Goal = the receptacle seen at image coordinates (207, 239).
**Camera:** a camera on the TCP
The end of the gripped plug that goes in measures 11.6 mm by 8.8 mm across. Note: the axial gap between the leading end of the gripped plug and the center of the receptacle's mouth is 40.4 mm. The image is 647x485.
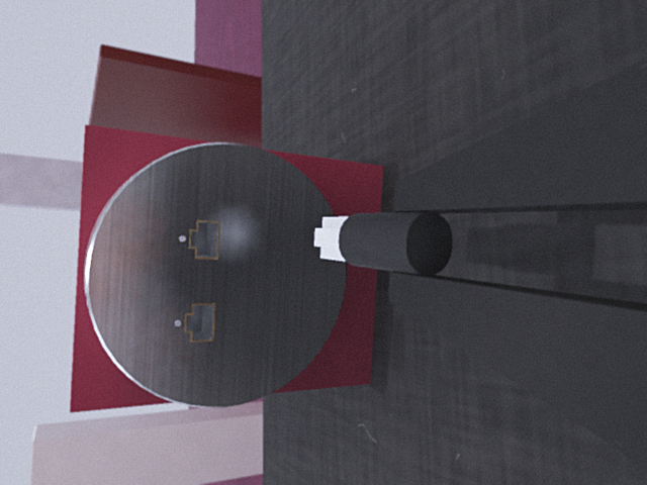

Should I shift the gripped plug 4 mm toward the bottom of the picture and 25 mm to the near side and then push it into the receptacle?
Yes. It's already straight, so go ahead.
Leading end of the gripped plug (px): [331, 238]
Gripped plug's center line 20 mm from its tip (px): [368, 240]
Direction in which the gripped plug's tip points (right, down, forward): [-0.46, -0.03, 0.89]
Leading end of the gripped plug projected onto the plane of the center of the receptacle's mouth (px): [278, 235]
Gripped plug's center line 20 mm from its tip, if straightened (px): [368, 240]
